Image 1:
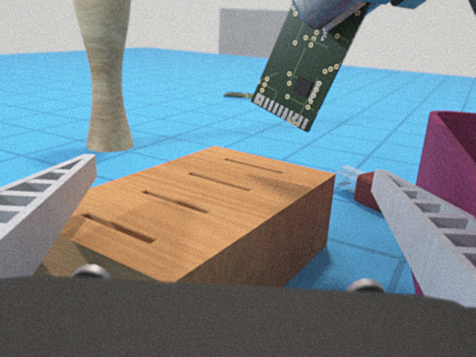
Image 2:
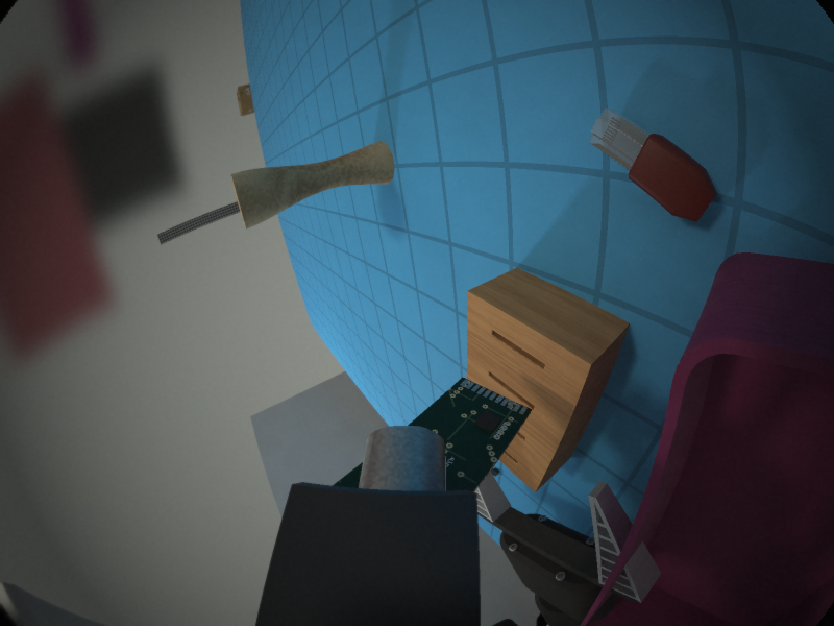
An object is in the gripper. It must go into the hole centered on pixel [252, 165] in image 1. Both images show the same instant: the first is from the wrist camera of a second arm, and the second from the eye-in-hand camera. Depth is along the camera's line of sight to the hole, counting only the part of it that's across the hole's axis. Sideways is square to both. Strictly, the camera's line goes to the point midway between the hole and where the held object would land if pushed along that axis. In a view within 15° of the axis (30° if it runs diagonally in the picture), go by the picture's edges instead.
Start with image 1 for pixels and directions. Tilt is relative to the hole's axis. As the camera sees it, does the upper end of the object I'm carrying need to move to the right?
No
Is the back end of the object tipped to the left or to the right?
right
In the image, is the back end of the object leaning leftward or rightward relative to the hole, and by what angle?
Rightward, 20°
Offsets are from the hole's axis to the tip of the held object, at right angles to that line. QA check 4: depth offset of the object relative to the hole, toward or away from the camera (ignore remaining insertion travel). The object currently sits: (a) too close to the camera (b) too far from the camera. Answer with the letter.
a
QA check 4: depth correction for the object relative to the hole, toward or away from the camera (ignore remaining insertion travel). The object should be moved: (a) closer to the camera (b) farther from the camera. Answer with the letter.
b
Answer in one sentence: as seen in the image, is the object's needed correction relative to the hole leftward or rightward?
Its needed correction is leftward.
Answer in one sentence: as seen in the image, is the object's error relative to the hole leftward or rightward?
Its error is rightward.
